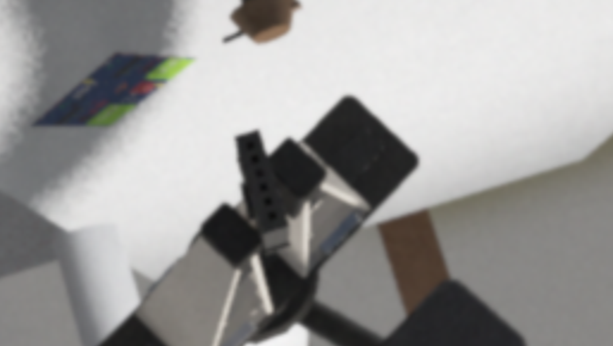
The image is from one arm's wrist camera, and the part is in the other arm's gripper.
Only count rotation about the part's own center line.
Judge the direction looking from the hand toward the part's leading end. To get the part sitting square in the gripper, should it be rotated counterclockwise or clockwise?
clockwise

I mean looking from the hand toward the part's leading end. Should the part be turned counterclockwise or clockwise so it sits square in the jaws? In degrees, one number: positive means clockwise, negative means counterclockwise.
29.3
